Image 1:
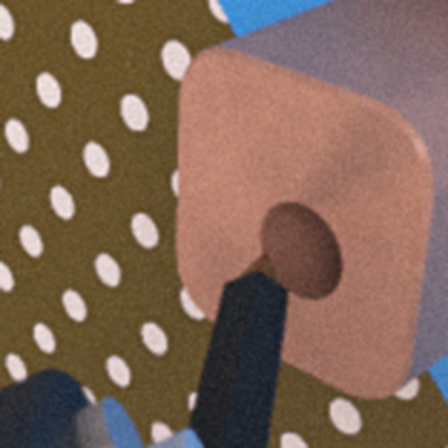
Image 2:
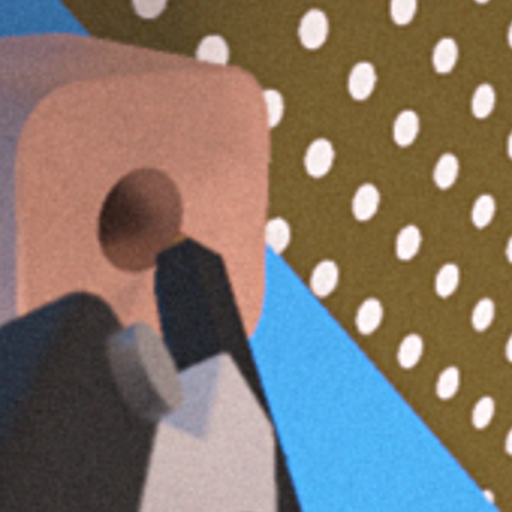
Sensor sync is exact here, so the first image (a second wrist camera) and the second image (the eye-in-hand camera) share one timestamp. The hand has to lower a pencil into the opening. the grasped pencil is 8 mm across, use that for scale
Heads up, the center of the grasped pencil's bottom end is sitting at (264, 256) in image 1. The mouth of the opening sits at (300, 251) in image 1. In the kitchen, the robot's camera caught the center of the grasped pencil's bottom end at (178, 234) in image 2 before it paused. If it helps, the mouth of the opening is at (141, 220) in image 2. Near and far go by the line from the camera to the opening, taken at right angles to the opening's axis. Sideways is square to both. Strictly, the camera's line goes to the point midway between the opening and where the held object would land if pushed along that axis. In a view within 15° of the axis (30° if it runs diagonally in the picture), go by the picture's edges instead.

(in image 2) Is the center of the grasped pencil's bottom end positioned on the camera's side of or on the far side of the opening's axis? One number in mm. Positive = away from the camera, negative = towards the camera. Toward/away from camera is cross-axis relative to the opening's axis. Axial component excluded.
+1.6
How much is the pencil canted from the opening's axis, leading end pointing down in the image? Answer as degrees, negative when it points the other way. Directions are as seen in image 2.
-18
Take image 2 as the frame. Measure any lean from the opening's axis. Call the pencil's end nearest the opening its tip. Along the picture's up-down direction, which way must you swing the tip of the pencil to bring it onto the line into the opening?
Downward
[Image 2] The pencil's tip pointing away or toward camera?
away
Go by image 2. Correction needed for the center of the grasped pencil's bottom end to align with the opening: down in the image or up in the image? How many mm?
Up, 0.1 mm
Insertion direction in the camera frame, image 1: [0.67, -0.38, 0.64]
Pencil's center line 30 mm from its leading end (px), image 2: (206, 351)
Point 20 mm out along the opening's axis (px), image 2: (263, 263)
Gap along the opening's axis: 4.8 mm
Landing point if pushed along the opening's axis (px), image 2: (151, 224)
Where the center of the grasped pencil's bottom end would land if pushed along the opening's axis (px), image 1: (290, 241)
